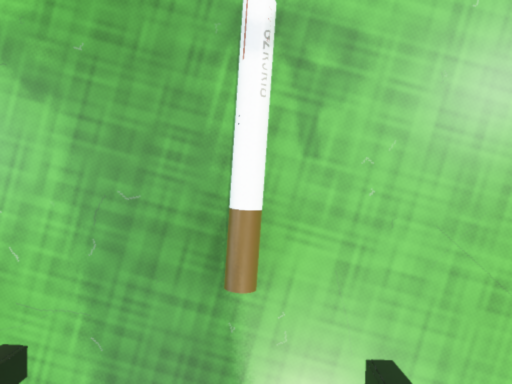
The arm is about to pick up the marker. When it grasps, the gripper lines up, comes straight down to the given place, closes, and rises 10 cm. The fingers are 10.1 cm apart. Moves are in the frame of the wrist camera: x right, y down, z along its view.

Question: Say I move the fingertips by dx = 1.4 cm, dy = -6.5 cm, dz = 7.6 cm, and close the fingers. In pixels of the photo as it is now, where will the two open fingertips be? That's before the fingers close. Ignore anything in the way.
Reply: (144, 164) and (349, 170)

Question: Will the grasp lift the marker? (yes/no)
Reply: yes
